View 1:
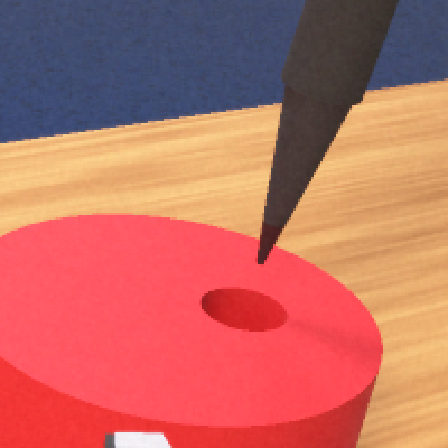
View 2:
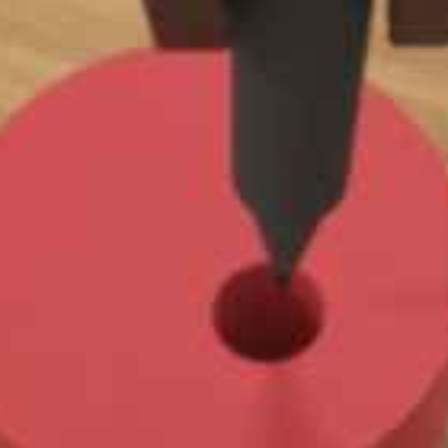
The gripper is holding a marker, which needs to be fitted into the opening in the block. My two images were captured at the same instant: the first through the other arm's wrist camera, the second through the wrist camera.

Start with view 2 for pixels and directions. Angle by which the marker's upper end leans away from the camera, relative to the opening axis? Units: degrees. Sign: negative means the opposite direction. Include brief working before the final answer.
Lower end at (282, 283)
50 mm back along its center line: (294, 109)
If it were straight, that would be at (271, 76)
The difference has a component of 33.8 px toward the camera
At about 7.18 px/mm, that's 33.8 / 7.18 = 4.7 mm
Its upper end leans asin(4.7 / 50) = 5° that way, so its lower end points away from the camera
So: -5

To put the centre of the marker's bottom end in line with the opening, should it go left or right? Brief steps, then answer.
Lower end at (282, 283), opening at (268, 311)
Gap along the axis ≈ 8.9 mm
Pushed straight in, it lands at (284, 313)
Its miss has a component of 15.6 px right
Scale that way ≈ 6.96 px/mm
Offset = 15.6 / 6.96 = 2.2 mm
So: left

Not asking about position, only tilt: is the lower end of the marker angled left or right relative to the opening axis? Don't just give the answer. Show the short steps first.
Lower end at (282, 283)
50 mm back along its center line: (294, 109)
If it were straight, that would be at (271, 76)
The difference has a component of 21.2 px right
At about 8.83 px/mm, that's 21.2 / 8.83 = 2.4 mm
Its upper end leans asin(2.4 / 50) = 3° that way, so its lower end points left
So: left
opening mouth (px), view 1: (244, 309)
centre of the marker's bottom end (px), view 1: (259, 262)
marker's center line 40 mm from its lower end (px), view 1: (332, 55)
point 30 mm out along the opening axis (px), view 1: (277, 159)
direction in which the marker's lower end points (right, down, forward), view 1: [-0.22, 0.79, 0.57]
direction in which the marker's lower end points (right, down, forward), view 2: [-0.05, 0.46, 0.89]
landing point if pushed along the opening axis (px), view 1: (250, 305)
